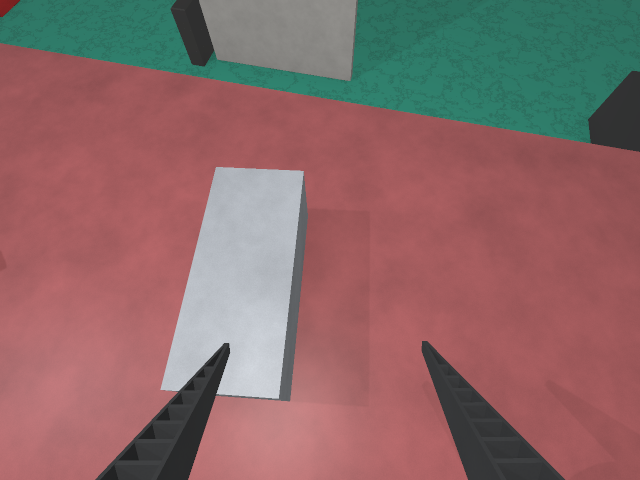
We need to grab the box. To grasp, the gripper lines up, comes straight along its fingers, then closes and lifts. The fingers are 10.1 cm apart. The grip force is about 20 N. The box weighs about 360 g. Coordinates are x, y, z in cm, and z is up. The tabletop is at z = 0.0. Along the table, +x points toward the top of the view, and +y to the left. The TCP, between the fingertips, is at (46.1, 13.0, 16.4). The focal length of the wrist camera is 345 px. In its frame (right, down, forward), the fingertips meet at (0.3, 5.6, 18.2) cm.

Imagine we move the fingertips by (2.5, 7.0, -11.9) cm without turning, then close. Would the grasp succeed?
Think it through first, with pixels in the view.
Open fingertips: (187, 340) and (303, 339)
Their height above the table: 4.5 cm
Way in: clear.
The fingers overlap it by 6.0 cm from their tips.
Width at the pads: 8.7 cm
Once gripped, the pads press on it head-on.
Weight: about 360 g
Center of mass: (252, 281)
The pads can hold that.
Answer: Yes
